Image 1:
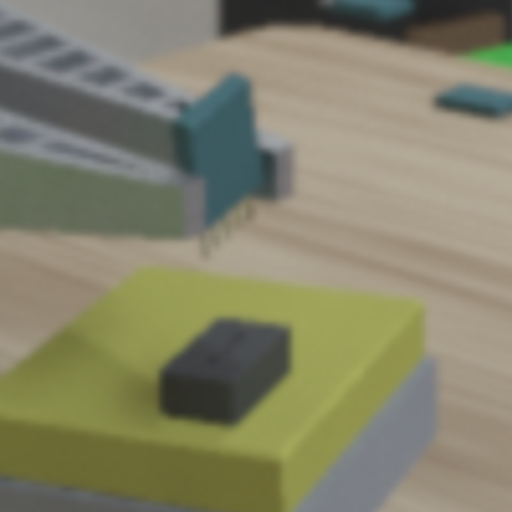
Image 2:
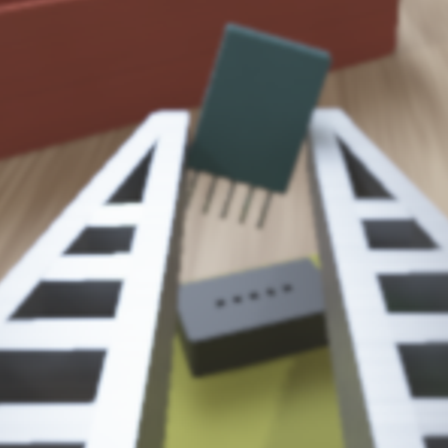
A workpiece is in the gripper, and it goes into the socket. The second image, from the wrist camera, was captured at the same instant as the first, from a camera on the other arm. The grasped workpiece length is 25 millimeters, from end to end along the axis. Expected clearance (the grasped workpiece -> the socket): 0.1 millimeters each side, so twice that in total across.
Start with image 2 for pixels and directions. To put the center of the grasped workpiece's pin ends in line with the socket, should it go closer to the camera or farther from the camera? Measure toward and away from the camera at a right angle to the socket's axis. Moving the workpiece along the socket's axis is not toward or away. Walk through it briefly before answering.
Image 2: tip at (222, 218), socket at (254, 295)
Image 1: tip at (228, 237), socket at (226, 347)
Let g be the gap along the axis, d the offset away from image 2's camera, and s the offset to the right in image 2
s ≈ -4.1 mm
In image 2 it looks 10.1 mm out along the axis: 0.77 g + 0.64 d + 0.01 s = 10.1
In image 1 it looks 15.8 mm out along the axis: 0.93 g - 0.24 d - 0.29 s = 15.8
Solving: g = 15.1 mm, d = -2.3 mm
Answer: Farther
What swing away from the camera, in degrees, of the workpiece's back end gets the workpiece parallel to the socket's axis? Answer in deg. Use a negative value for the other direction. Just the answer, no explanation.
-10
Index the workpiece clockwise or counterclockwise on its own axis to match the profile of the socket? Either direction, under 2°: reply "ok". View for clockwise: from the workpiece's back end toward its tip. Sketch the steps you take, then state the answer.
Across its tip, its midline runs from (183, 207) to (261, 228)
Matched to the socket, that would run from (184, 212) to (259, 223)
So it's rolled about 17° clockwise
Answer: Counterclockwise
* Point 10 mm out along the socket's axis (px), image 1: (224, 282)
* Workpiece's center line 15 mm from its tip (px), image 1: (218, 156)
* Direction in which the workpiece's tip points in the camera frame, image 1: [0.09, 0.84, 0.53]
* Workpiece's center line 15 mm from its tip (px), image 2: (255, 115)
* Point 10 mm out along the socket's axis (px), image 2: (253, 238)
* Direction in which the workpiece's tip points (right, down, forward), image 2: [-0.29, 0.93, 0.23]
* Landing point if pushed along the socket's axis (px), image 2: (226, 307)
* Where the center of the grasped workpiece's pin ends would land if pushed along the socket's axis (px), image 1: (231, 335)
